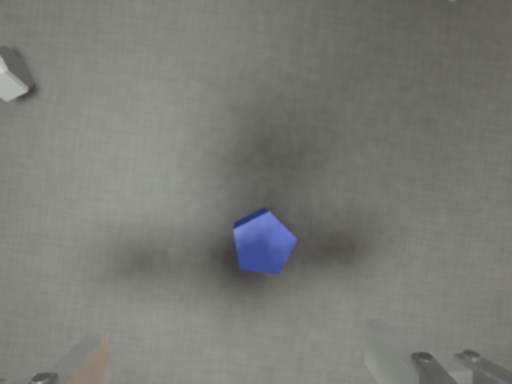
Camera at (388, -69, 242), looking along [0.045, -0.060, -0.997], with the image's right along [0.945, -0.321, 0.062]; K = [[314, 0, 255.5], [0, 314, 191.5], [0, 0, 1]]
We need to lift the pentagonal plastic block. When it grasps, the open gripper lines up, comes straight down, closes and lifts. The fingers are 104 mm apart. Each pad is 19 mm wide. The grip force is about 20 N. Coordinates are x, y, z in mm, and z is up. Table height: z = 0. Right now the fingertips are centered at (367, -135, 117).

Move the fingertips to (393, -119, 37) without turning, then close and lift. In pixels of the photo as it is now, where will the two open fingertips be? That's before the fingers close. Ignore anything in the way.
(188, 250) and (344, 245)

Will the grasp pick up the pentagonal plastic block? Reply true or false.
false
